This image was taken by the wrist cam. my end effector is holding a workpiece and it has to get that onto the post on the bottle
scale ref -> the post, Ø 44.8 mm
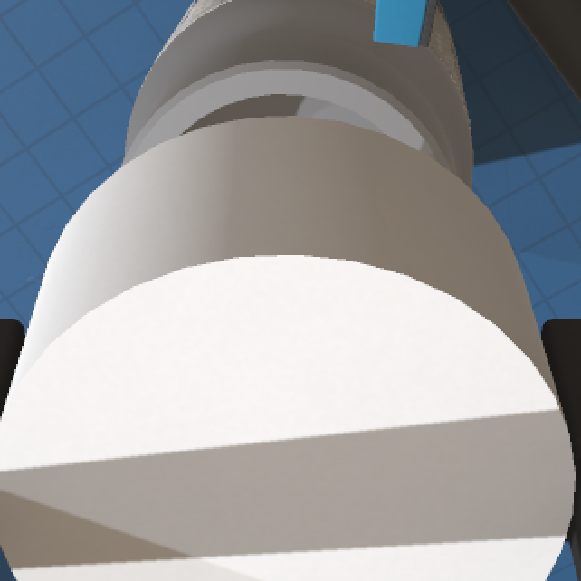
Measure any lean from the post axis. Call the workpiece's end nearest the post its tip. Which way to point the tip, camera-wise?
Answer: Away from the camera.
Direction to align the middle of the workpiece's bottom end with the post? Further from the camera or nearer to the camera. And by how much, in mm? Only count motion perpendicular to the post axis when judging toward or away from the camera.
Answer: Further, 1.0 mm
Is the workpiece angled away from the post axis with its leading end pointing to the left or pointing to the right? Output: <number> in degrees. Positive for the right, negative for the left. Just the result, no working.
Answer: -5
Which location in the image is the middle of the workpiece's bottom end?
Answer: [284, 338]
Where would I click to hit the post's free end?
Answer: [285, 234]
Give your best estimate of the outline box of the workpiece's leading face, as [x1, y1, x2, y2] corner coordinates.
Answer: [39, 115, 526, 524]
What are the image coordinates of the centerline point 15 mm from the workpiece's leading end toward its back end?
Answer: [284, 425]
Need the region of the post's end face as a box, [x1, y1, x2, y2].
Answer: [117, 69, 454, 384]
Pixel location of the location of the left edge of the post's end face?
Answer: [118, 205]
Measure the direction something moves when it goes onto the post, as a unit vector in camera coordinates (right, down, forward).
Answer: [0.04, -0.38, 0.92]
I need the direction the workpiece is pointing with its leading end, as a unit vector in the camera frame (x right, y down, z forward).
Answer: [-0.03, -0.50, 0.86]
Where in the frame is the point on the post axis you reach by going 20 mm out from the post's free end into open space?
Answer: [273, 298]
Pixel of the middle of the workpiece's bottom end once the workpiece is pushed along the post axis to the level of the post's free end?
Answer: [301, 229]
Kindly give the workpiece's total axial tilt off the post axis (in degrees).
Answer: 9°
